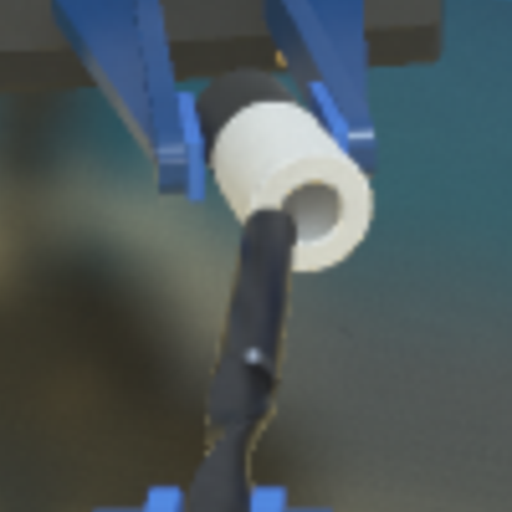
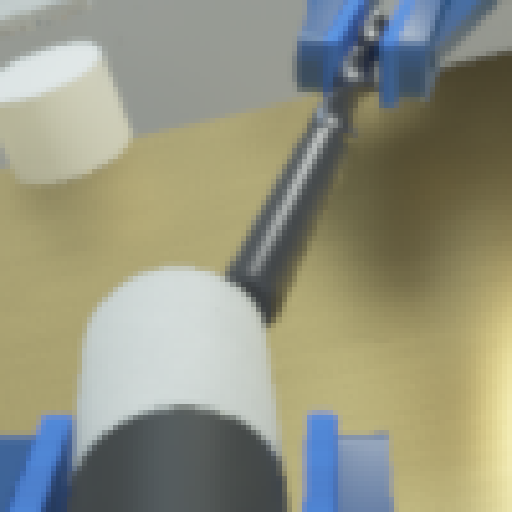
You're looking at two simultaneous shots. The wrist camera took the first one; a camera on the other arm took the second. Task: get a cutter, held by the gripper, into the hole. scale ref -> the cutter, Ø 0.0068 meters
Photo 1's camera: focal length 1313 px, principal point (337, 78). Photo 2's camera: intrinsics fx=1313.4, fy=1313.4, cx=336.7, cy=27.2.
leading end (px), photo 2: (245, 306)
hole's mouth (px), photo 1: (311, 213)
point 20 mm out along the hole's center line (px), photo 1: (359, 278)
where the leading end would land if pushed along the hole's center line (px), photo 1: (260, 214)
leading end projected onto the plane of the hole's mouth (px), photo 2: (248, 333)
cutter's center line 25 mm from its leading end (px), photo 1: (255, 322)
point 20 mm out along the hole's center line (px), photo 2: (173, 248)
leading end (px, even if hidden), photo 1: (270, 229)
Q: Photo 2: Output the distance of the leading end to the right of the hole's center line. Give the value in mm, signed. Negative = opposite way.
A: 7
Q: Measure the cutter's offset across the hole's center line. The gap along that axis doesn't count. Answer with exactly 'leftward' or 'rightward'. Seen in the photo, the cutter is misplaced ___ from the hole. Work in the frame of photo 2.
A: rightward
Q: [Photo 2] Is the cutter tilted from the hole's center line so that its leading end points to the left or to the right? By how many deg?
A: 18° left
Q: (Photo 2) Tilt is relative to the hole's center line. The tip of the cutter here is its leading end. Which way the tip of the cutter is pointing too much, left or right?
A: It points too much to the left.
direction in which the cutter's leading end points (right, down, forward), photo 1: [0.02, -0.30, 0.95]
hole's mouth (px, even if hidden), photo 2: (175, 347)
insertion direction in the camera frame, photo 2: [0.13, 0.31, -0.94]
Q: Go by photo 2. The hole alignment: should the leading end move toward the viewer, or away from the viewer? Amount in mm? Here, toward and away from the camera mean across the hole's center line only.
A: 1 mm away
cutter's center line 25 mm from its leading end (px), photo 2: (301, 195)
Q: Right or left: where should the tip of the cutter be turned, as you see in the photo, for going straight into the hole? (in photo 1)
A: left
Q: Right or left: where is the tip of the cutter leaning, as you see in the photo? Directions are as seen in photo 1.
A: right
